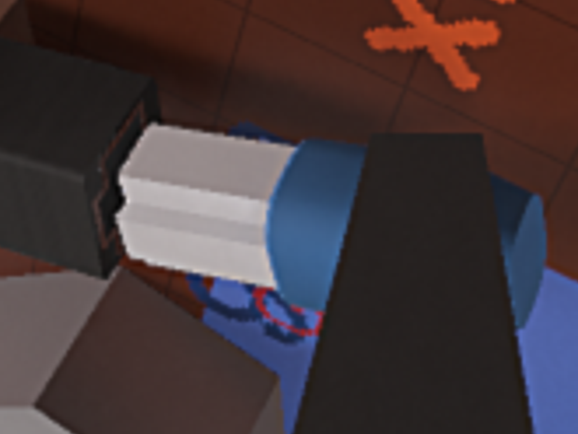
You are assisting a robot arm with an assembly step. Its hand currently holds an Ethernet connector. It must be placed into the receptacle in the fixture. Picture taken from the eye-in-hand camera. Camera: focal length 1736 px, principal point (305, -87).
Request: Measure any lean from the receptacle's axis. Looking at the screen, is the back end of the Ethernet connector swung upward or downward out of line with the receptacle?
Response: upward
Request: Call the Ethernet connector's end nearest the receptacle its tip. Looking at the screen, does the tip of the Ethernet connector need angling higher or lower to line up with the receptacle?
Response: Higher
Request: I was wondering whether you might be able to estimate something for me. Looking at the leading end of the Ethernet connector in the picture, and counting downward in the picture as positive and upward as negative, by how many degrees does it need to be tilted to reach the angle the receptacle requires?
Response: -5°
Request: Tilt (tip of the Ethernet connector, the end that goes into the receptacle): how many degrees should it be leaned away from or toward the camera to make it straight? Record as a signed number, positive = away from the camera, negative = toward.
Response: -4°
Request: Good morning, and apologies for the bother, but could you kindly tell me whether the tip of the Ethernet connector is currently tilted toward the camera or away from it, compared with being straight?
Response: Away
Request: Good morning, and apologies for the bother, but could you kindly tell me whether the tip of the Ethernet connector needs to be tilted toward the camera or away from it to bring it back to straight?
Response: Toward
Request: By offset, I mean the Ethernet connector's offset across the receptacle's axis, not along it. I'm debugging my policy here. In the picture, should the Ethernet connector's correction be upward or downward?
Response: Upward
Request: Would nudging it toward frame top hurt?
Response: No
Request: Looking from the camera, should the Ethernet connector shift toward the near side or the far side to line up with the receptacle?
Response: Far side
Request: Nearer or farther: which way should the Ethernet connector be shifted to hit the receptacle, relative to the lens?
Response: Farther
